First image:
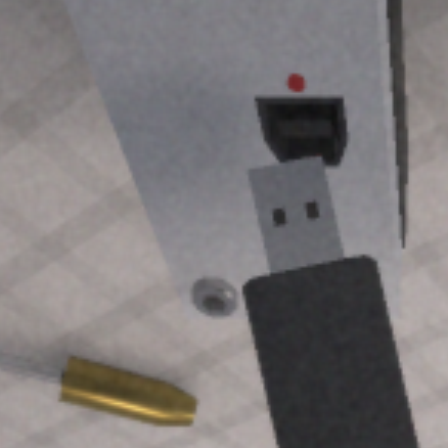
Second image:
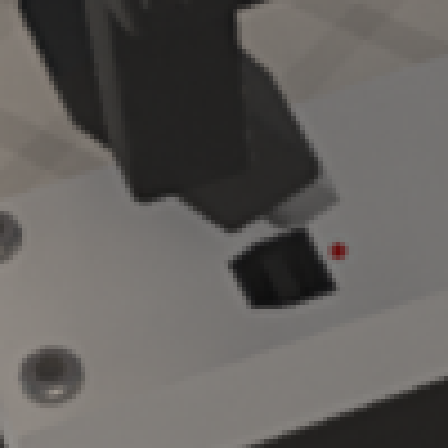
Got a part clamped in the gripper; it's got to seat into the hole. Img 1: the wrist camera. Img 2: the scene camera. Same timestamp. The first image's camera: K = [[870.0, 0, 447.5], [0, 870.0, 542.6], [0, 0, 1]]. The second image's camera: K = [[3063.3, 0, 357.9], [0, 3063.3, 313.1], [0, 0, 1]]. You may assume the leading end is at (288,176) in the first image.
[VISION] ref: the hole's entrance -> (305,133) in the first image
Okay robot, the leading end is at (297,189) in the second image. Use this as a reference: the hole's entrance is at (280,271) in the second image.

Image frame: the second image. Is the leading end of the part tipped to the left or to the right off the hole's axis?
Right
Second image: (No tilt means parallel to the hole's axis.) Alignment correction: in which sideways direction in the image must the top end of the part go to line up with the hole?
Right
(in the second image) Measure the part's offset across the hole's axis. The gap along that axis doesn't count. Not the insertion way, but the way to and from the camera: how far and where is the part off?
1 mm too far from the camera
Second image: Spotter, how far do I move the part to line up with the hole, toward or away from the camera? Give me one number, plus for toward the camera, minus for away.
+1 mm
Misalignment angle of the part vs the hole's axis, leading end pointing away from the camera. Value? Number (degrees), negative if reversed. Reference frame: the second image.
21
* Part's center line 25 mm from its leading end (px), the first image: (338,398)
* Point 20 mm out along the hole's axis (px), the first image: (291,258)
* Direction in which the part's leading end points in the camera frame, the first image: [-0.22, -0.98, 0.00]
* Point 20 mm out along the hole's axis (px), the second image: (264,140)
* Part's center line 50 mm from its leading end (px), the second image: (72,16)
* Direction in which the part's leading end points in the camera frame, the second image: [0.38, 0.27, 0.88]
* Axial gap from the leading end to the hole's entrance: 11 mm
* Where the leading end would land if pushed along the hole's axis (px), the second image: (304,259)
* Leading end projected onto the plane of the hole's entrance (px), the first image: (296,110)
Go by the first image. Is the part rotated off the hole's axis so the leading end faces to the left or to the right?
Left
